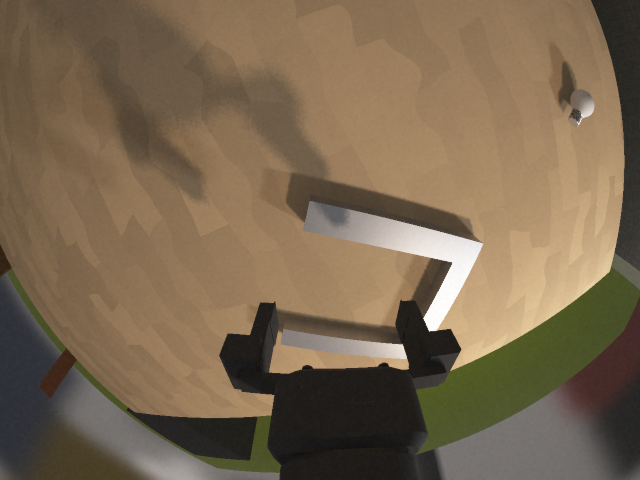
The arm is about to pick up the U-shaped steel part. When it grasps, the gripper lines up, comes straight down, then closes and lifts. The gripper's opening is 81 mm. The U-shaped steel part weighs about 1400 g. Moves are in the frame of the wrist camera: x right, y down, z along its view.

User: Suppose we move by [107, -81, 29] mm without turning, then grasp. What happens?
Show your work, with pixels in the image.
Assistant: Open fingertips: [417, 200] and [495, 204]
Their height above the table: 6 mm
Way in: clear.
Between the pads: nothing. They close 7 mm to the side of it.
Answer: The fingers miss it, and close on air.
